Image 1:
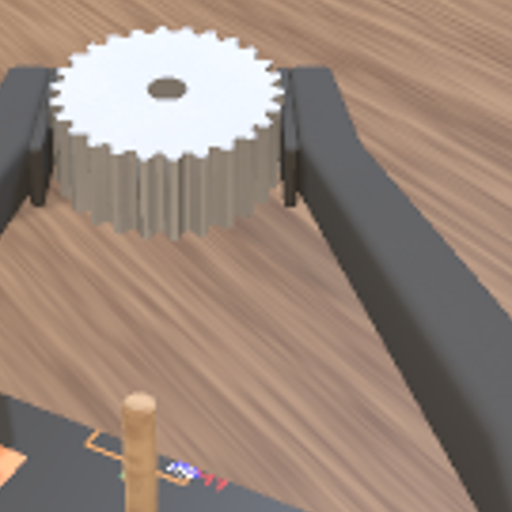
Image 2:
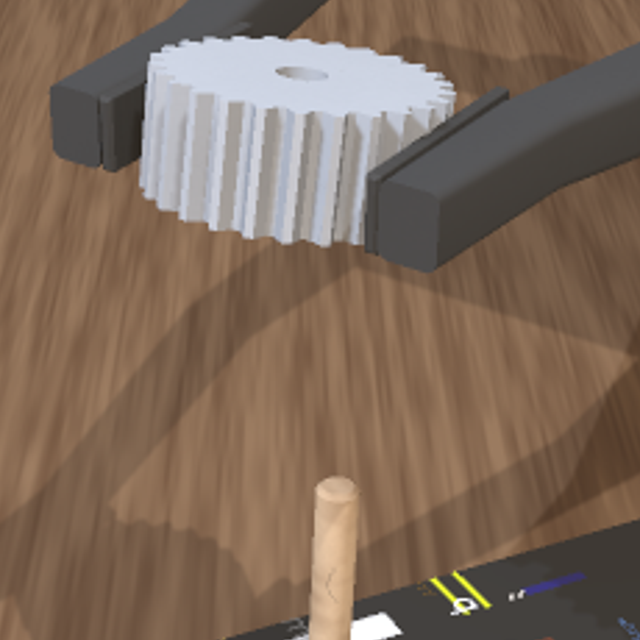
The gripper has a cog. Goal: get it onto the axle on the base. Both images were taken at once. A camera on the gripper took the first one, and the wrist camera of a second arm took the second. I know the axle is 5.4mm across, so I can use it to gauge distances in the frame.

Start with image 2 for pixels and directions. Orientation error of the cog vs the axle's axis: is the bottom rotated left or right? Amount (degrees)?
3.7° left

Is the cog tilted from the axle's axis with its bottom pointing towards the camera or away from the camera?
towards

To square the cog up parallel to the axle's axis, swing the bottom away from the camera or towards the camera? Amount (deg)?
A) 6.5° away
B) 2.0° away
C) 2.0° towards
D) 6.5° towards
A

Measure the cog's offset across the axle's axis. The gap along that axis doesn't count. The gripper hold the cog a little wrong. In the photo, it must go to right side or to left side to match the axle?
Right side

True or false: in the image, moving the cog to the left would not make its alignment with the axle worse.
False

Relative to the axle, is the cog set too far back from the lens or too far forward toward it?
Too far forward toward the lens, 2 mm.

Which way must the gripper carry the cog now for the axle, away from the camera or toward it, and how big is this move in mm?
Away from the camera, 2 mm.
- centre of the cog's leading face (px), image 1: (168, 165)
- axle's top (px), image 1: (138, 401)
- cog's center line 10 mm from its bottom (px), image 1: (167, 110)
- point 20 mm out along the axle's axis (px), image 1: (135, 296)
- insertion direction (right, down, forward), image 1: [0.00, 0.92, 0.39]
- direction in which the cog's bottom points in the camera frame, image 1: [-0.01, 0.86, 0.51]
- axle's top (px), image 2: (338, 485)
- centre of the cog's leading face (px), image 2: (289, 194)
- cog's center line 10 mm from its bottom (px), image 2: (298, 108)
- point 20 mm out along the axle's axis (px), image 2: (346, 342)
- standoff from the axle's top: 40 mm
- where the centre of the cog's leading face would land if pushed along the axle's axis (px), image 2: (277, 492)
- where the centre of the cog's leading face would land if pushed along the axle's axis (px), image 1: (171, 377)
